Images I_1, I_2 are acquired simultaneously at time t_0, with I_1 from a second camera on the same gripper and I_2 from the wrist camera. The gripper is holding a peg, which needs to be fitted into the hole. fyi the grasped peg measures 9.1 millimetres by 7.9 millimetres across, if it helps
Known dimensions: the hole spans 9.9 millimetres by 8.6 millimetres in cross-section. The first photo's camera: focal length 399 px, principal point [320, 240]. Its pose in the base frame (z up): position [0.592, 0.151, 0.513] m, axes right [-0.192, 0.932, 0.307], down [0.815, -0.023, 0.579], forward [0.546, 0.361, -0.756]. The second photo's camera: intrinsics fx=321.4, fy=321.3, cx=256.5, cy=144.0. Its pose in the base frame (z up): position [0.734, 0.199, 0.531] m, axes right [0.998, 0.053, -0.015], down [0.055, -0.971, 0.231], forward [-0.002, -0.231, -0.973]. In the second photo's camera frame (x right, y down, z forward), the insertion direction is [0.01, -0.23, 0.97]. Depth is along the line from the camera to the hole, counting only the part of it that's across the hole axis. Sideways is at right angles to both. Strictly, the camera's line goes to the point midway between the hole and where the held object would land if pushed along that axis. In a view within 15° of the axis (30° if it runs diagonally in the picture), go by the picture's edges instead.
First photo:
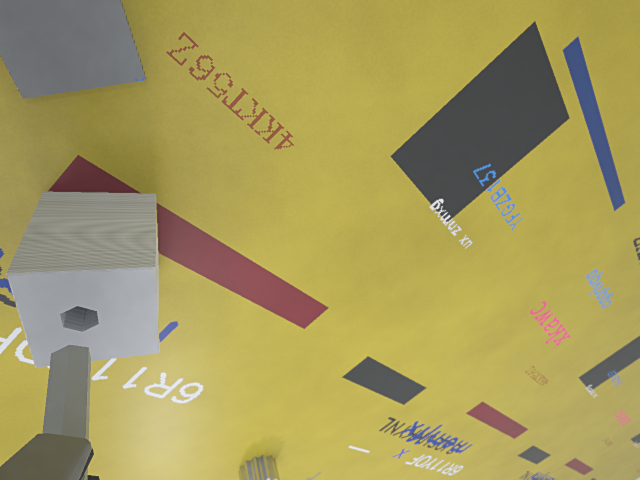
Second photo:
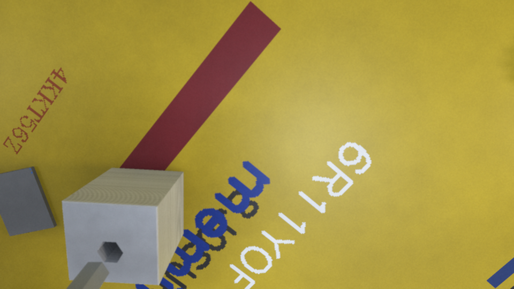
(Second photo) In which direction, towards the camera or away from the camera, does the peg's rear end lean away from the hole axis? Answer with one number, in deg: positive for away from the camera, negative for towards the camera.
-7
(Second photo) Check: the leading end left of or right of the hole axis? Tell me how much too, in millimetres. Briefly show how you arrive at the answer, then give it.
Leading end at [96, 271], hole at [109, 252]
Gap along the axis ≈ 11.3 mm
Pushed straight in, it lands at [111, 253]
Its miss has a component of 1.7 px right
Scale that way ≈ 2.71 px/mm
Offset = 1.7 / 2.71 = 0.6 mm
So: right, 0.6 mm
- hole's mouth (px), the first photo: [80, 319]
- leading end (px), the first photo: [71, 353]
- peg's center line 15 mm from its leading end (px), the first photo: [68, 410]
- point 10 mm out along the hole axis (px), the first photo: [74, 348]
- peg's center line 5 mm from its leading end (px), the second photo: [90, 280]
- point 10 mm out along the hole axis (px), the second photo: [96, 268]
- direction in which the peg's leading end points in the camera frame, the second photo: [-0.09, -0.16, 0.98]
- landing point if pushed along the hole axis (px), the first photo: [78, 320]
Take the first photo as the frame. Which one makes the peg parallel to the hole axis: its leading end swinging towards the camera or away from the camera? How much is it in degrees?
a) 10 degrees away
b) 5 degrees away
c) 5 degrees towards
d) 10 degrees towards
b
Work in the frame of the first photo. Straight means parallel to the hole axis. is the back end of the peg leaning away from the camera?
yes
